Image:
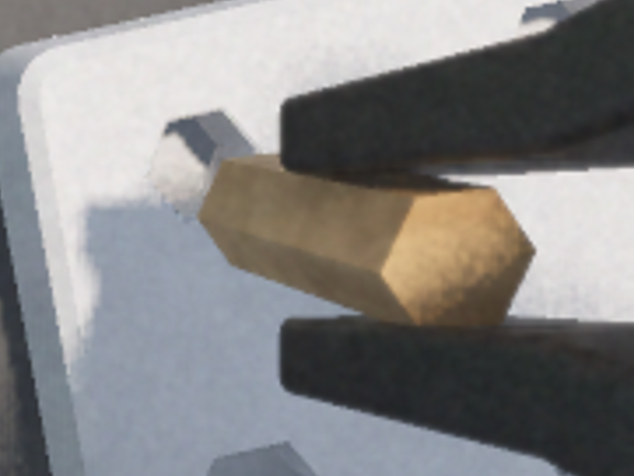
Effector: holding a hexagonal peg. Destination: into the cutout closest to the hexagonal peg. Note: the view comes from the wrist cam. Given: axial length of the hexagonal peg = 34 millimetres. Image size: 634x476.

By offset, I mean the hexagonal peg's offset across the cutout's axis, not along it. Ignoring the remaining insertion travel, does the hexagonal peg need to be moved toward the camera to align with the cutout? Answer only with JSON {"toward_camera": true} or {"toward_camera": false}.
{"toward_camera": false}
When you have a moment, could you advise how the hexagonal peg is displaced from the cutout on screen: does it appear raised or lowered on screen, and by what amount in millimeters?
Lowered, 3.1 mm
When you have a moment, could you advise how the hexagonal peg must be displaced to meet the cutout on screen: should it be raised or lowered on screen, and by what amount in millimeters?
Raised, 3.1 mm
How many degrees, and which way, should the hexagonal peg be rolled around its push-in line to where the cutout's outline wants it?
5° counterclockwise.
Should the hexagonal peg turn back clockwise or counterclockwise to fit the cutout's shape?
counterclockwise
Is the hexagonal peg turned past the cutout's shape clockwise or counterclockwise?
clockwise
